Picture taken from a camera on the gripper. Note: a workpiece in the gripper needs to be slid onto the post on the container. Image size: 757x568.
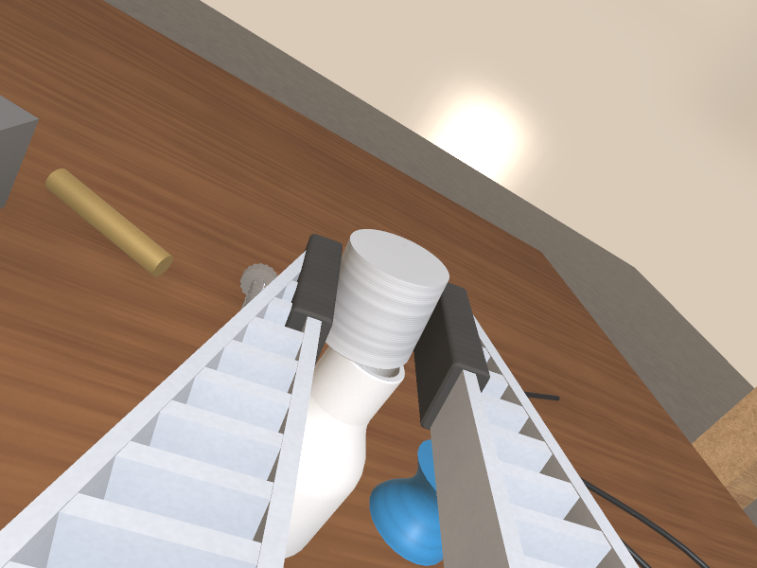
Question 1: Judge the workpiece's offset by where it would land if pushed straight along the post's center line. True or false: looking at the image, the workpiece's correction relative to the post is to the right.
True
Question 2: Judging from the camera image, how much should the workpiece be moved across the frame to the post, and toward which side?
4.0 mm toward the right
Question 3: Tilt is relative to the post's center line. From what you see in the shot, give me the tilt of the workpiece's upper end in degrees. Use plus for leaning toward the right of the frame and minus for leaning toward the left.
-11°
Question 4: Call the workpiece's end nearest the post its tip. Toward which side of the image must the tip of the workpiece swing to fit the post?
Left
